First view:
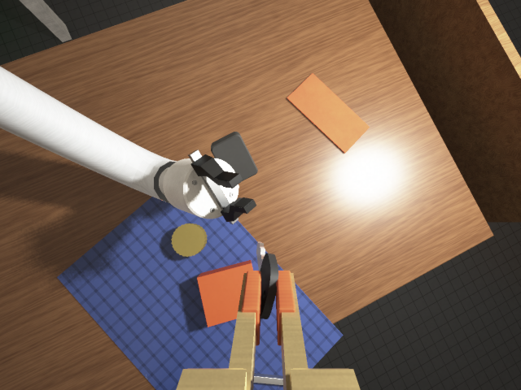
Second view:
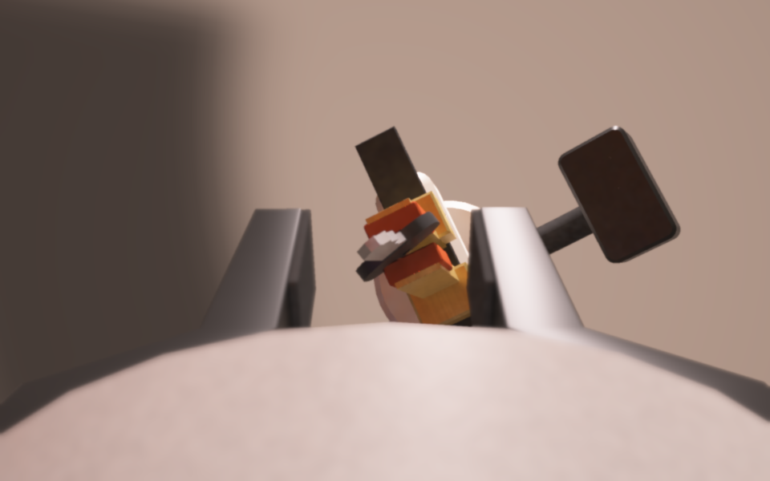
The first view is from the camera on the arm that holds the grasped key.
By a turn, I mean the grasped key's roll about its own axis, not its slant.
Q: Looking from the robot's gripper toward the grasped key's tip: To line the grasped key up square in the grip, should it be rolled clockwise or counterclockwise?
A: Counterclockwise

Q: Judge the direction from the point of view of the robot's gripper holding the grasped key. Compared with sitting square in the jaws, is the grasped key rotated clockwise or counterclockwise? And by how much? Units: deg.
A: 14° clockwise
